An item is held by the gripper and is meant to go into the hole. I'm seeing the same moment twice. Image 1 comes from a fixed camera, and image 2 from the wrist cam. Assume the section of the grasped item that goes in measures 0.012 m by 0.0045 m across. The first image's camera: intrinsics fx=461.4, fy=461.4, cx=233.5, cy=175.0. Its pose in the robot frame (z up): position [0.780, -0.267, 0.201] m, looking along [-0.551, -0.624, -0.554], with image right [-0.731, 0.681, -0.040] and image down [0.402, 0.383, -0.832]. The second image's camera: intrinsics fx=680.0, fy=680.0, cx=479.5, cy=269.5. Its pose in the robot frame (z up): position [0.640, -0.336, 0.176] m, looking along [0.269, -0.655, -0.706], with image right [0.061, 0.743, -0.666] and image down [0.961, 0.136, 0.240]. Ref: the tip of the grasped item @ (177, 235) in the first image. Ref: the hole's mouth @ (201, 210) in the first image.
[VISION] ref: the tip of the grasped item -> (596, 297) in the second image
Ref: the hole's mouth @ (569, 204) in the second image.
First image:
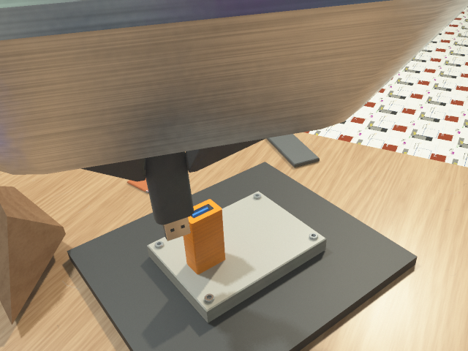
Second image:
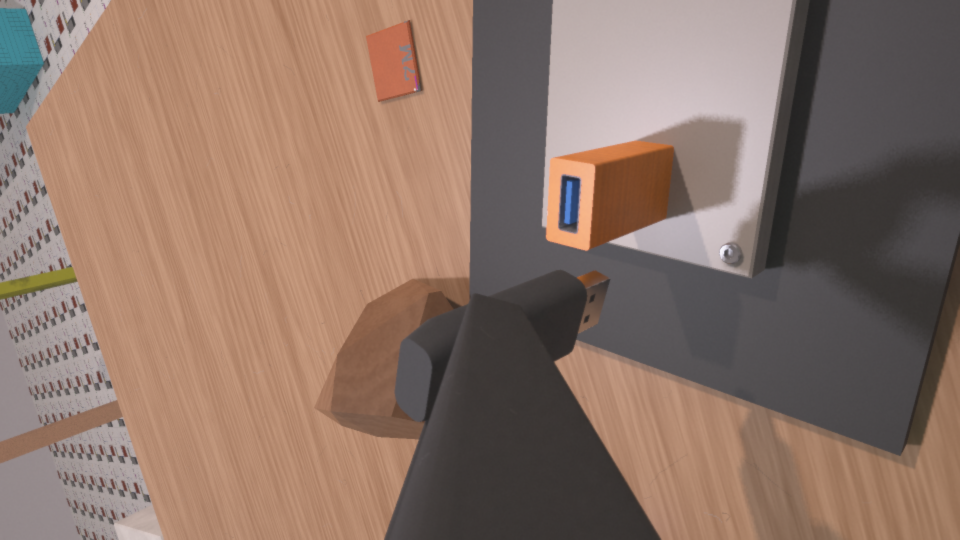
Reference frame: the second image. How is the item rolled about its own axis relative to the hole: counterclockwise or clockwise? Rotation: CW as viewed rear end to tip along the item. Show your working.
Across its tip, its midline runs from (588, 292) to (604, 301)
Matched to the hole, that would run from (588, 294) to (604, 299)
So it's rolled about 12° clockwise
=> clockwise

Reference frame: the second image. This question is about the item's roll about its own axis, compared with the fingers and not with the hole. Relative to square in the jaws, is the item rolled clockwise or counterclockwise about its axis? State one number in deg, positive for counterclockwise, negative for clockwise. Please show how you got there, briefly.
Across its tip, its midline runs from (588, 292) to (604, 301)
Square in the fingers, that would run from (589, 291) to (604, 303)
So it's rolled about 9° counterclockwise
=> 9

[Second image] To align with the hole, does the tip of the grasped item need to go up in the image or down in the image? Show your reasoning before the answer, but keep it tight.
Tip at (596, 297), hole at (569, 204)
Gap along the axis ≈ 0.3 mm
Pushed straight in, it lands at (597, 296)
Its miss has a component of 96.3 px down in the image
Scale that way ≈ 4.49 px/mm
Offset = 96.3 / 4.49 = 21.4 mm
=> up

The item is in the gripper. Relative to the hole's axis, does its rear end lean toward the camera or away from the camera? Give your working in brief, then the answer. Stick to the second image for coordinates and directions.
If it were straight, the item would be seen about 37° from end-on
It's seen about 39° from end-on
Its rear end leans 39 - 37 = 2° away from the camera, so its tip points toward the camera
=> away
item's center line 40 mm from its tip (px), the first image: (165, 164)
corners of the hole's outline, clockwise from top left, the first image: (188, 213), (208, 204), (213, 208), (193, 218)
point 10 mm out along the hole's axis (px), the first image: (199, 195)
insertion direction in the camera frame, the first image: [0.04, 0.83, 0.55]
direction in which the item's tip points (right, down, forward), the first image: [0.08, 0.85, 0.53]
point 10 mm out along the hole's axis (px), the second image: (542, 212)
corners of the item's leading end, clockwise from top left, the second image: (594, 269), (611, 278), (598, 324), (582, 314)
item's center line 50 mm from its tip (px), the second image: (428, 373)
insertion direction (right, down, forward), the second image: [0.67, -0.24, 0.71]
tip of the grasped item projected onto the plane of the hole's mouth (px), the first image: (177, 235)
